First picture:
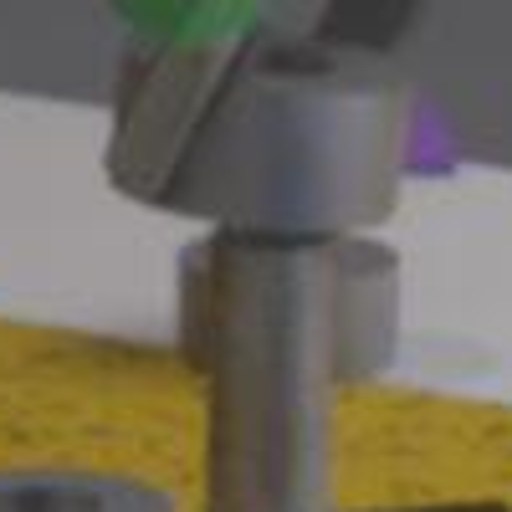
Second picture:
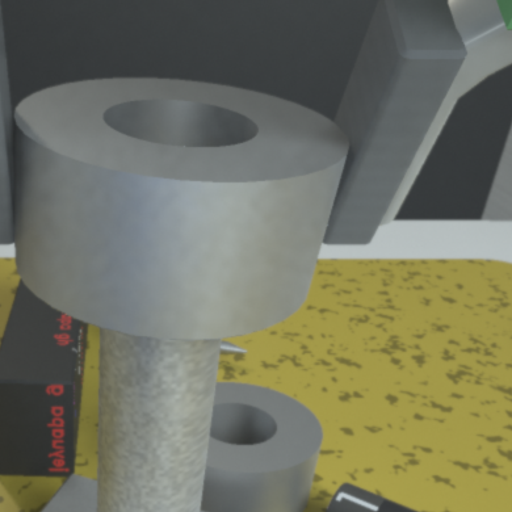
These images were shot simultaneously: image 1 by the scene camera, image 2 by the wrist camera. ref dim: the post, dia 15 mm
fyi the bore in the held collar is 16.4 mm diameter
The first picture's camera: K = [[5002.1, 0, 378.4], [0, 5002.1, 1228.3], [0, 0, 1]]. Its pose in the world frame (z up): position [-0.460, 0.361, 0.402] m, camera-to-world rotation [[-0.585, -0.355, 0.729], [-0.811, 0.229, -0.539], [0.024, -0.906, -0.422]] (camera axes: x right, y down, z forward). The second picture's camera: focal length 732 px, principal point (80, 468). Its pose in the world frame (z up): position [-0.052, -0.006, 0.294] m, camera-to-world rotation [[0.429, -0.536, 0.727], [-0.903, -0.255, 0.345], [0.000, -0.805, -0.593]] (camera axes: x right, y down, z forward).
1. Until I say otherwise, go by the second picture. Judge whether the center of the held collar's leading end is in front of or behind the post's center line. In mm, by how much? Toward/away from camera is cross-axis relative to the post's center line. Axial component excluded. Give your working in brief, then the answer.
The second picture: leading end at (161, 264), post at (161, 309)
The first picture: leading end at (251, 195), post at (270, 235)
Let g be the gap along the axis, d the offset away from the second picture's camera, and s the offset to the right in the second picture
s ≈ -0.5 mm
In the second picture it looks 5.2 mm out along the axis: 0.91 g + 0.41 d = 5.2
In the first picture it looks -2.3 mm across the axis (right is positive): -0.81 d + 0.59 s = -2.3
Solving: g = 4.6 mm, d = 2.5 mm
Answer: 2.5 mm behind

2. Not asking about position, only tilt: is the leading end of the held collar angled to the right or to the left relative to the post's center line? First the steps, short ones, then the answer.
Leading end at (161, 264)
10 mm back along its center line: (172, 180)
If it were straight, that would be at (166, 178)
The difference has a component of 5.7 px to the right
At about 9.01 px/mm, that's 5.7 / 9.01 = 0.6 mm
Its back end leans asin(0.6 / 10) = 3° that way, so its leading end points to the left
Answer: Left

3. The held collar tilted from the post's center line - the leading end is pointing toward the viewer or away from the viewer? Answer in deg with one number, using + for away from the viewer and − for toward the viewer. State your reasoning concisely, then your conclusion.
Leading end at (161, 264)
10 mm back along its center line: (172, 180)
If it were straight, that would be at (166, 178)
The difference has a component of 1.9 px toward the viewer
At about 2.46 px/mm, that's 1.9 / 2.46 = 0.8 mm
Its back end leans asin(0.8 / 10) = 5° that way, so its leading end points away from the viewer
Answer: 5

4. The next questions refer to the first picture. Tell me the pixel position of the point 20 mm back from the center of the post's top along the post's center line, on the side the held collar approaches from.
(272, 67)

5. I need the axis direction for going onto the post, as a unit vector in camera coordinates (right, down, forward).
[-0.02, 0.91, 0.42]

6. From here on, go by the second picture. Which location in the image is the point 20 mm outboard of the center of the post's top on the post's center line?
(174, 131)

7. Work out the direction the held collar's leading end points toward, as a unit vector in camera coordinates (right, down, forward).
[-0.05, 0.75, 0.66]

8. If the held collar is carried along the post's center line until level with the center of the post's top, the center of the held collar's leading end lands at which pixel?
(158, 300)

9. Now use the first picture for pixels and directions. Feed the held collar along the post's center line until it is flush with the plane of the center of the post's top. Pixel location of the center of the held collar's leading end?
(251, 232)

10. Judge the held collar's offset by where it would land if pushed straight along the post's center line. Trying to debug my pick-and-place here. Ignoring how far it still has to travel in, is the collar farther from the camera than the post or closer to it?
Farther

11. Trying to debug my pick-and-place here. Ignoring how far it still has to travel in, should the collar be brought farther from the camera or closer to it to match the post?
Closer
